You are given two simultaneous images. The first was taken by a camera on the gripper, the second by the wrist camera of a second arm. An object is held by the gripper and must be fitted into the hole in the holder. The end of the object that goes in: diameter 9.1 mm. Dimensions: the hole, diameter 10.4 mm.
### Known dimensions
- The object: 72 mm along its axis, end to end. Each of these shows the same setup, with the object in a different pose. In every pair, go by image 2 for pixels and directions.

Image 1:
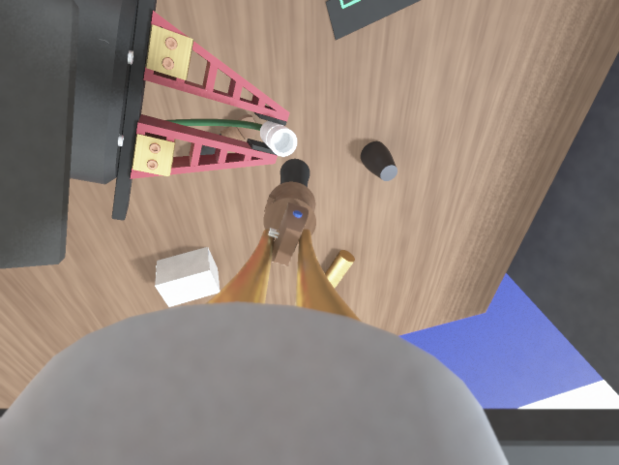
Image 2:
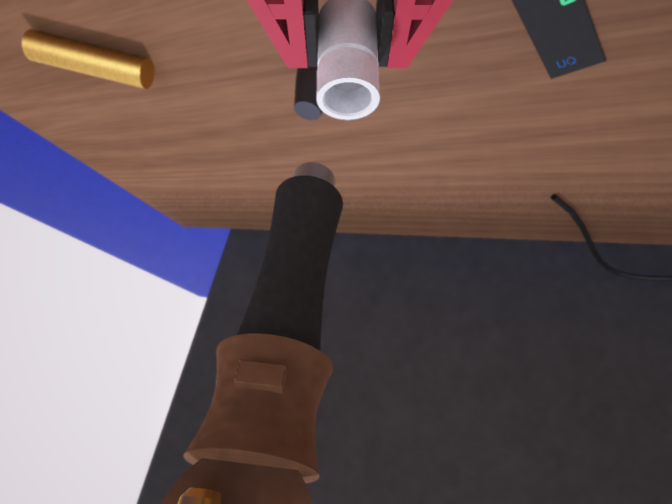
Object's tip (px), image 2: (314, 178)
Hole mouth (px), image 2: (348, 100)
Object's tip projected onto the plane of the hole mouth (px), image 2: (315, 107)
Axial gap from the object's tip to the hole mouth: 17.9 mm

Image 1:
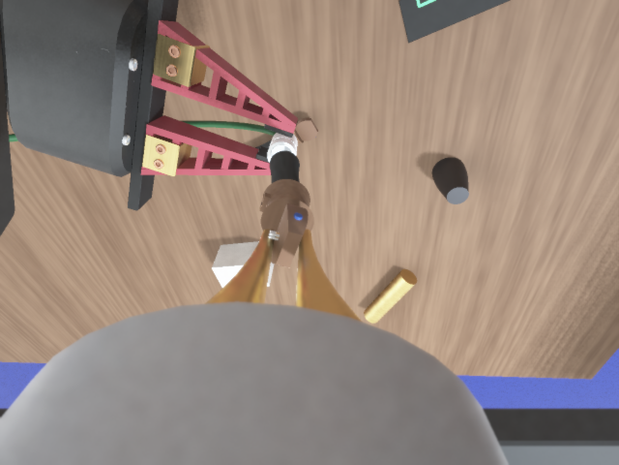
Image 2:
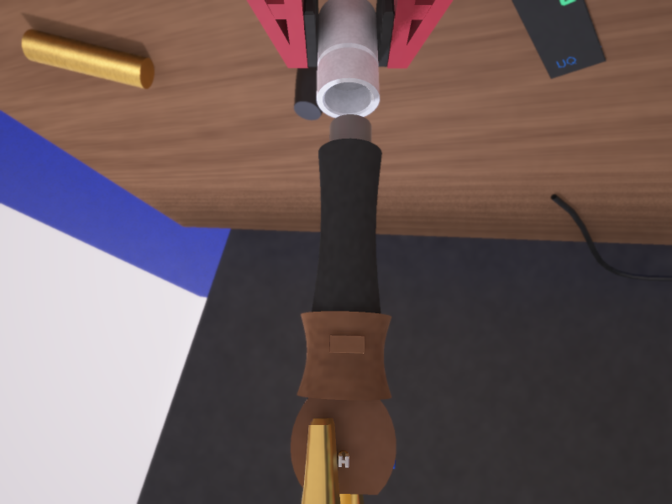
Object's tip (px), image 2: (350, 125)
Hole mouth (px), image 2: (348, 100)
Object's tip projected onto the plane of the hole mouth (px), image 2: (350, 104)
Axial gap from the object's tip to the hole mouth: 5.4 mm

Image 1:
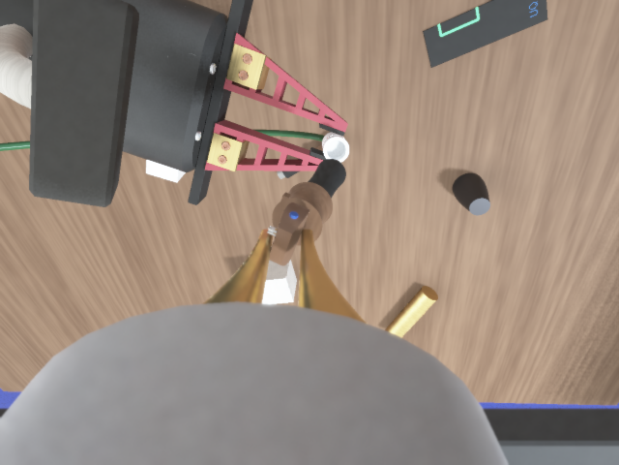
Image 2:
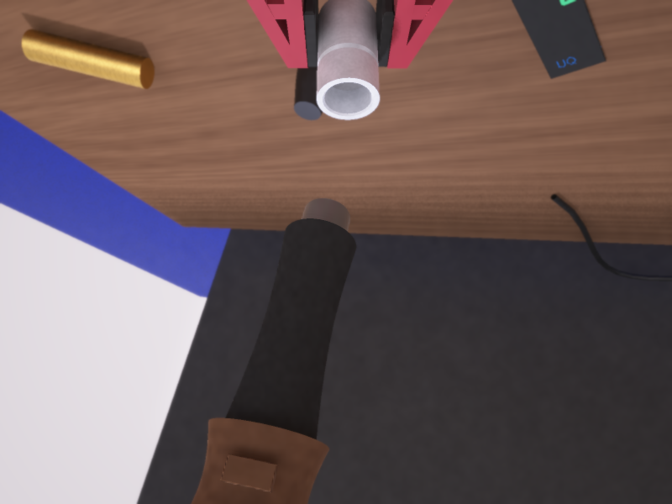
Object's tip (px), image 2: (327, 212)
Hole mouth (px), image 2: (348, 100)
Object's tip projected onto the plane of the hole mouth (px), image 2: (328, 95)
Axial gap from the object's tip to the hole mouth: 27.5 mm

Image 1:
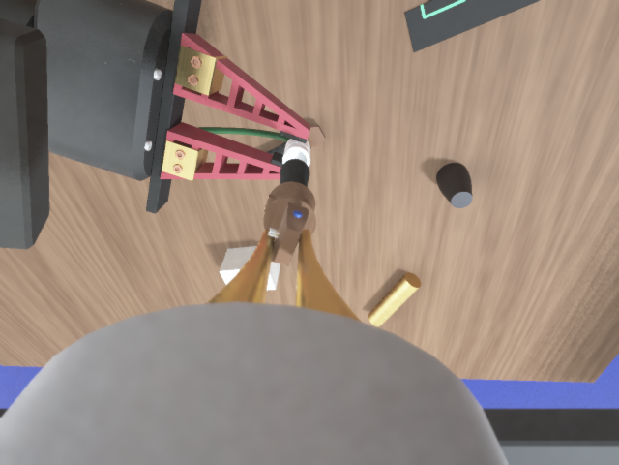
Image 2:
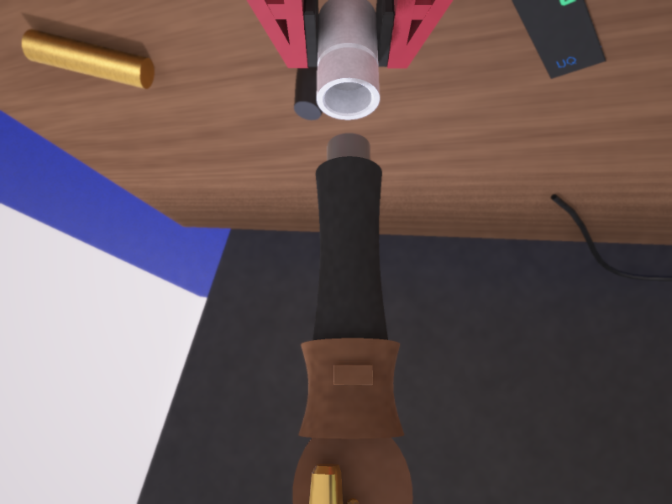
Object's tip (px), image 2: (348, 145)
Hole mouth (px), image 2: (348, 100)
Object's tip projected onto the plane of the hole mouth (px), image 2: (348, 100)
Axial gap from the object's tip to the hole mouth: 11.4 mm
